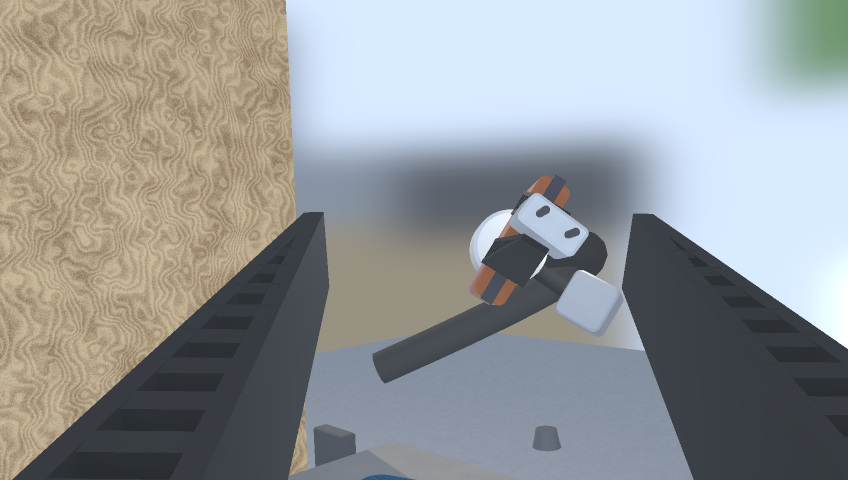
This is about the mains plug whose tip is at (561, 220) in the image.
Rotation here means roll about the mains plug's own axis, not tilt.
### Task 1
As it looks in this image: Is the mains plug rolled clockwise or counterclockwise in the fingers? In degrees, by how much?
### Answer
clockwise, 5°
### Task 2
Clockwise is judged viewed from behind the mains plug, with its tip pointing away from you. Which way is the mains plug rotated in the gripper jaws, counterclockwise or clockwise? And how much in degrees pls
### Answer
counterclockwise, 5°
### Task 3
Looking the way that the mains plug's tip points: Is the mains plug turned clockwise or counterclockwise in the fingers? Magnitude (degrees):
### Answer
counterclockwise, 5°
